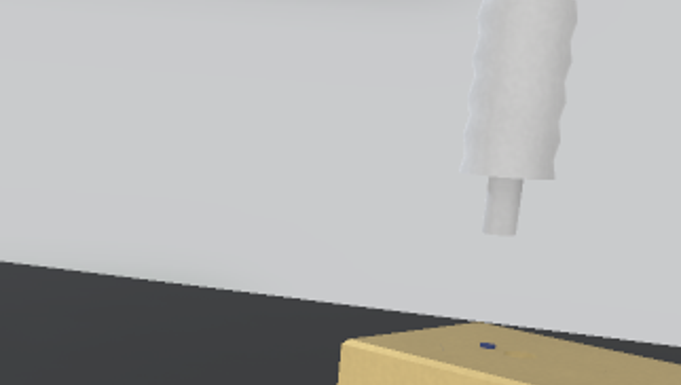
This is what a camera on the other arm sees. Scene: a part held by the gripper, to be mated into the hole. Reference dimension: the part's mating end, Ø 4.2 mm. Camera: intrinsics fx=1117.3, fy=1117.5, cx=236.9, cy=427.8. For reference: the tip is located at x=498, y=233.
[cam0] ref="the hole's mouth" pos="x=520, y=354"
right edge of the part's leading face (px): x=515, y=235
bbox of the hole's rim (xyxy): [503, 351, 538, 358]
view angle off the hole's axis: 79 degrees
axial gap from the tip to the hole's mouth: 15.0 mm
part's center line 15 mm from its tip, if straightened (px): x=515, y=109
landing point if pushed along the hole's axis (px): x=483, y=351
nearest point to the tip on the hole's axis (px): x=537, y=236
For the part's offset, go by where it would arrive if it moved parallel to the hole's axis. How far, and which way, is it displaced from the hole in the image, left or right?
4.7 mm left
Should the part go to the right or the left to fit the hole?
It should go to the right.
